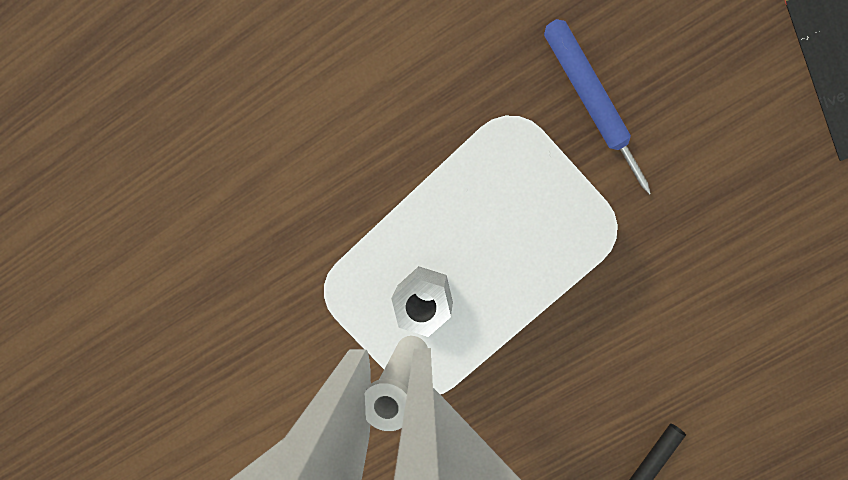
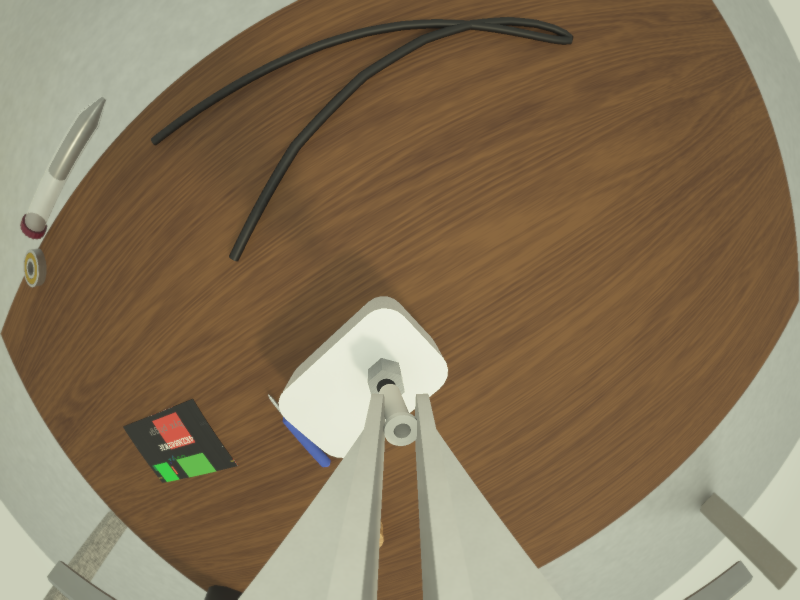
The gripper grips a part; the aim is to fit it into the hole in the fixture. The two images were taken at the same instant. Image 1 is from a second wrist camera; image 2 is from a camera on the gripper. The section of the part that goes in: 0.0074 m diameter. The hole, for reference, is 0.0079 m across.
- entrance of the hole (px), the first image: x=421, y=307
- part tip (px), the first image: x=412, y=350
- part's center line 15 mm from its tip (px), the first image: x=398, y=380
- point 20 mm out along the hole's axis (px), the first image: x=413, y=332
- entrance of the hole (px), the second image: x=386, y=387
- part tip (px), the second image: x=389, y=393
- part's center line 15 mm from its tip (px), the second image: x=395, y=412
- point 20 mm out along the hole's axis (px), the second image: x=388, y=412
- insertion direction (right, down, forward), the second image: [-0.07, -0.19, 0.98]
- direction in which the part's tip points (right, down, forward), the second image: [-0.16, -0.12, 0.98]
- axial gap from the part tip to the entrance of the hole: 16.3 mm
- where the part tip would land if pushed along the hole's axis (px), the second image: x=387, y=374
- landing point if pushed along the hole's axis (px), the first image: x=418, y=328
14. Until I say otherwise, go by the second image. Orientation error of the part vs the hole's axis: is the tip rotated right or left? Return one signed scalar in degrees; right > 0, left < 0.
-5
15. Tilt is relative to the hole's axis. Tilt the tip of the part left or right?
Right
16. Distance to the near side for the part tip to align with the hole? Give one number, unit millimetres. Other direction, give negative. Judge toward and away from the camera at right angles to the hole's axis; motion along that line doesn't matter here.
-5.6
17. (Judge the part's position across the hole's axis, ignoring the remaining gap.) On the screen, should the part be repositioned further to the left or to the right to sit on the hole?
It should be repositioned further to the left.
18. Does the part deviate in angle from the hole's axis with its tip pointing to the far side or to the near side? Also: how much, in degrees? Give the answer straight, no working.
far side, 4°
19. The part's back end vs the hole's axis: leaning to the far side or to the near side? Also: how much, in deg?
near side, 4°
